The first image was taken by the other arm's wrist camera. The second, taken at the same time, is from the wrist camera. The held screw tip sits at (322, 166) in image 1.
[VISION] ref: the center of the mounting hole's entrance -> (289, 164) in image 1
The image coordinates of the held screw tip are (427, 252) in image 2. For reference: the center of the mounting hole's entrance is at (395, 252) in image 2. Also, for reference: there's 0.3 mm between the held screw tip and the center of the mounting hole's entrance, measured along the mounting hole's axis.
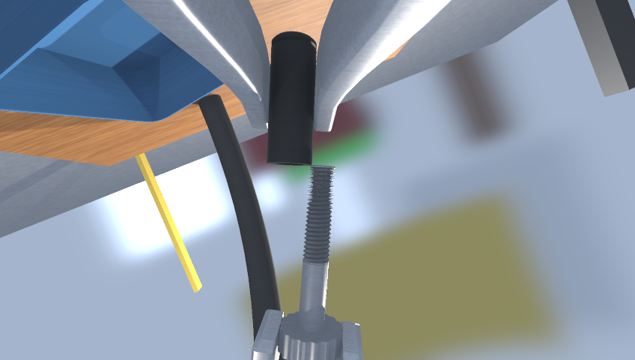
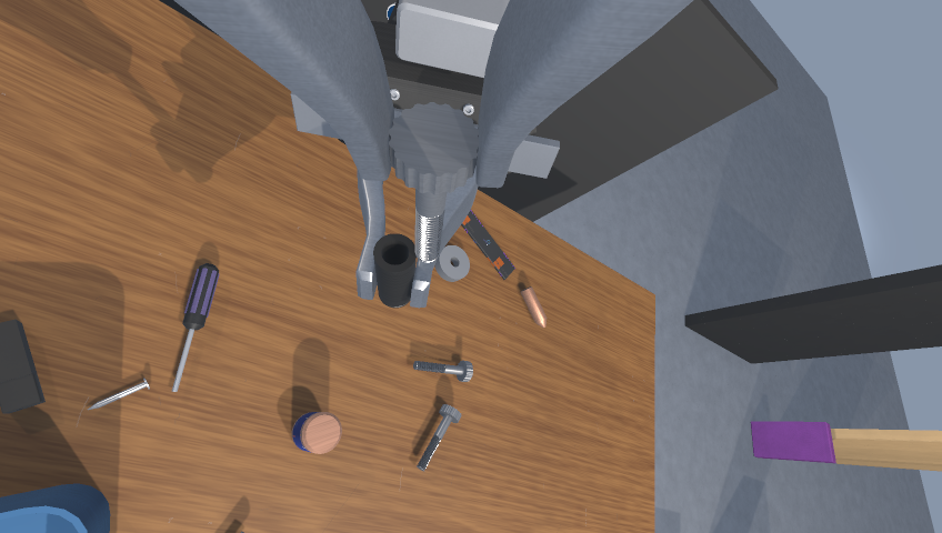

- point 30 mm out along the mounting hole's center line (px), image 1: (285, 262)
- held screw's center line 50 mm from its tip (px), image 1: (310, 332)
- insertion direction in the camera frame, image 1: [0.04, -1.00, 0.00]
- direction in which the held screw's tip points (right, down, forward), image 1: [0.07, -1.00, -0.01]
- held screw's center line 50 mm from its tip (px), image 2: (434, 151)
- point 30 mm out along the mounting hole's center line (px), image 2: (394, 202)
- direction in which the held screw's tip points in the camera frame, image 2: [-0.11, 0.39, 0.91]
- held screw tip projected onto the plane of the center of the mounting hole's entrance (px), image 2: (427, 252)
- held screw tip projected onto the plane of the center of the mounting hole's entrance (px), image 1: (322, 165)

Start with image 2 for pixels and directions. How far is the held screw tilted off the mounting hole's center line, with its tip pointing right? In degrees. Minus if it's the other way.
2

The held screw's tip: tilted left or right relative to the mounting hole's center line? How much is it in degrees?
right, 2°

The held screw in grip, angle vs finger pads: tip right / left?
left

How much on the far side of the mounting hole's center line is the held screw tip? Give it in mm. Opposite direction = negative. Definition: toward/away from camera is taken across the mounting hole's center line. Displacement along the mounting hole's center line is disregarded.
0.7
